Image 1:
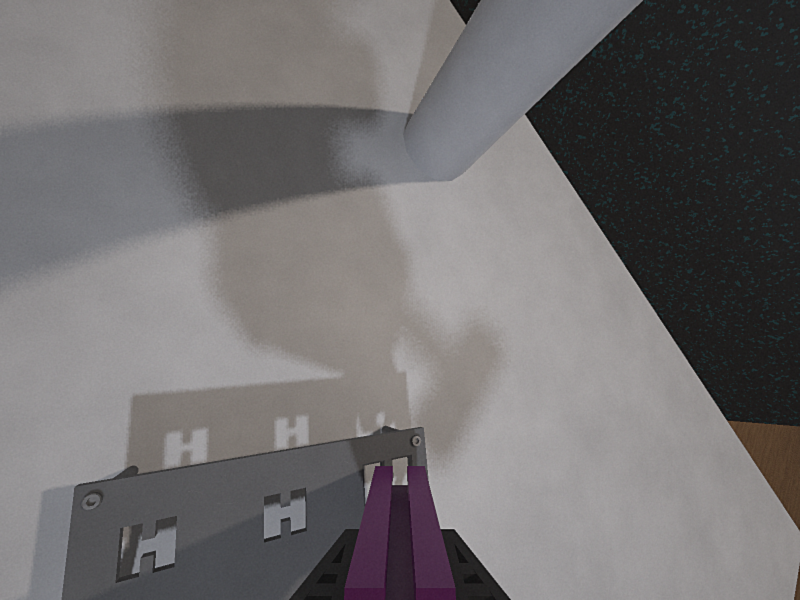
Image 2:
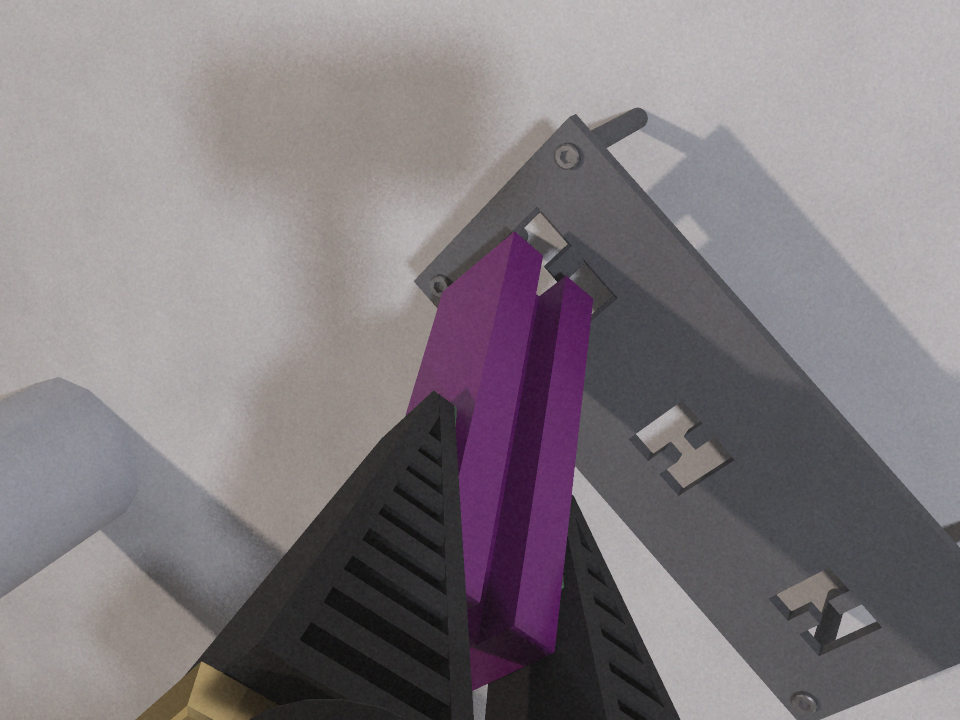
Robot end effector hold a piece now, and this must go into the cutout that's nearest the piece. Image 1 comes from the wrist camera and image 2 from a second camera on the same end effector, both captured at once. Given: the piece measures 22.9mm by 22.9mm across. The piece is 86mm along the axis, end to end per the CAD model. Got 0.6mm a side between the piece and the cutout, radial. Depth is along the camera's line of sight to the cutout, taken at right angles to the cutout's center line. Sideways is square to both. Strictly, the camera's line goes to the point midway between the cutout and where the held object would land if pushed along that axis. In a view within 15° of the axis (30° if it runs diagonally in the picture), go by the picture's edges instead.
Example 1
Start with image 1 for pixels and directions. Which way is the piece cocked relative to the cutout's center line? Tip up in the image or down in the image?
Up
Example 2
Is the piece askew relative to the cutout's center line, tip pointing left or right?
Right
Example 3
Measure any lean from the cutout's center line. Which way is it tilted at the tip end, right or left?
right
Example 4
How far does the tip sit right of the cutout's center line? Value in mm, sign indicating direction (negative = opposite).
1.6
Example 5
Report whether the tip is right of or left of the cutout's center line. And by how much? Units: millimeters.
Right, 1.6 mm
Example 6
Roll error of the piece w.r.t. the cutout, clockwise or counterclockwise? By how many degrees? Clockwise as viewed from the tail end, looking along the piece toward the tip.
Clockwise, 4.6 degrees
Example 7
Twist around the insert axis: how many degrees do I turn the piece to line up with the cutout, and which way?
4.6°, counterclockwise
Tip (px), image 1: (399, 492)
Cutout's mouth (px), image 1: (389, 488)
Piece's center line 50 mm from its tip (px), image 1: (399, 554)
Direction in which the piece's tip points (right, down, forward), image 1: [0.00, 0.20, 0.98]
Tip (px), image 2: (517, 295)
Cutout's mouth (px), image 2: (538, 287)
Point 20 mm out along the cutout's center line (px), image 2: (498, 319)
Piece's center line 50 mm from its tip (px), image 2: (481, 465)
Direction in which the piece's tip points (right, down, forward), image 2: [0.16, -0.65, 0.75]
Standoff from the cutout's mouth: 8.5 mm
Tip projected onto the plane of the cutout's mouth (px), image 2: (533, 282)
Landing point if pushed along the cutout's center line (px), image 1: (392, 487)
